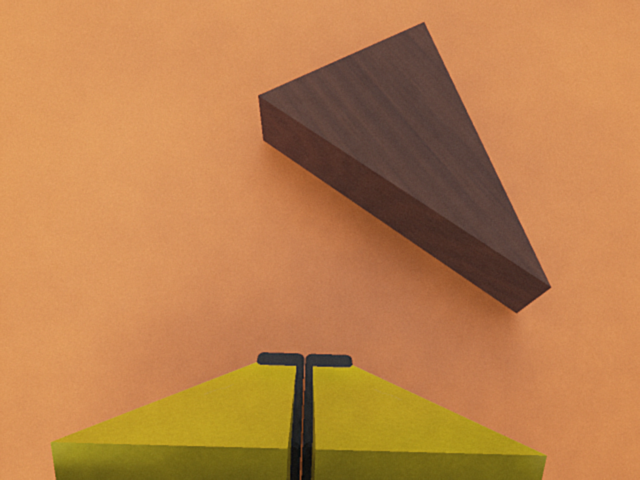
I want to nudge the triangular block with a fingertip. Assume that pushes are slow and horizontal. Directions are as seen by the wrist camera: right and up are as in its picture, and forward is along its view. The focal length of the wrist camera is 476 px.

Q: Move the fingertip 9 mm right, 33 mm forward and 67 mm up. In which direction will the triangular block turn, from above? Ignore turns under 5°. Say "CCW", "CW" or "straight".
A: CW

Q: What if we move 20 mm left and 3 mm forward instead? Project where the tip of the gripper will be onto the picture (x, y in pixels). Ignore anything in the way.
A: (215, 367)

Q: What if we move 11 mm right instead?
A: (356, 371)
